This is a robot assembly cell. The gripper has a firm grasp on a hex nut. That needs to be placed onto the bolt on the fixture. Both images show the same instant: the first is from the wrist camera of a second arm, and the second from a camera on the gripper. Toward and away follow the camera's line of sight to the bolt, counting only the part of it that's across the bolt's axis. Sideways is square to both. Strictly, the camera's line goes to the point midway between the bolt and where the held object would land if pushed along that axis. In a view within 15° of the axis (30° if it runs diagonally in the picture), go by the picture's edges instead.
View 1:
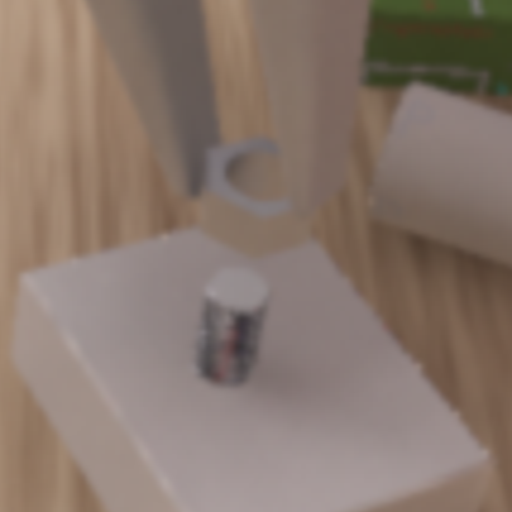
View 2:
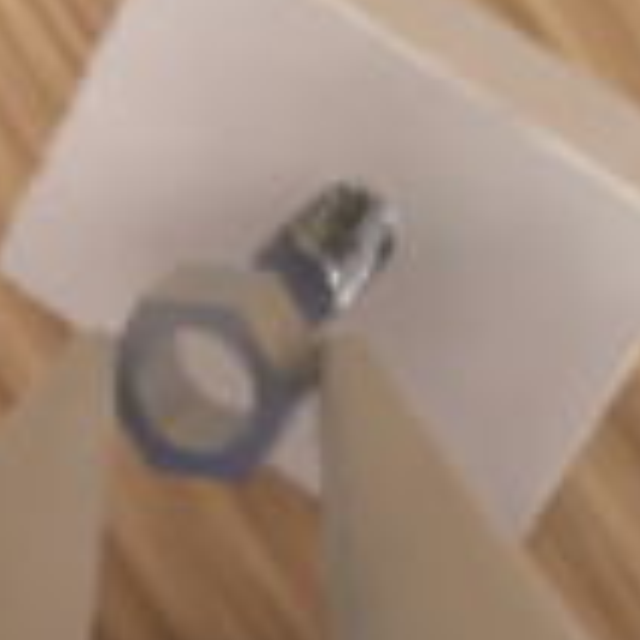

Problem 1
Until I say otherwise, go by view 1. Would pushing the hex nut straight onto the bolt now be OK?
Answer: Yes. It's lined up and straight, so guide it straight on.
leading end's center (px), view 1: (253, 219)
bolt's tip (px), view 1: (238, 287)
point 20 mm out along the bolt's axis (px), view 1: (264, 162)
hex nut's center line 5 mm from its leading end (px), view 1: (260, 187)
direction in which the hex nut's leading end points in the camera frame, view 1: [-0.07, 0.76, 0.64]
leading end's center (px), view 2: (234, 350)
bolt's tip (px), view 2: (292, 289)
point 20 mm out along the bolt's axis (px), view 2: (180, 401)
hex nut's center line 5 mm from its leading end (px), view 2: (205, 379)
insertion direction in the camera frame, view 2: [0.34, -0.18, 0.92]
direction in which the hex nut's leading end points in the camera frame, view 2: [0.34, -0.18, 0.92]
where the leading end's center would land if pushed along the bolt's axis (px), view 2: (292, 291)
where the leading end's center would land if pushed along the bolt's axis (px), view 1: (239, 287)
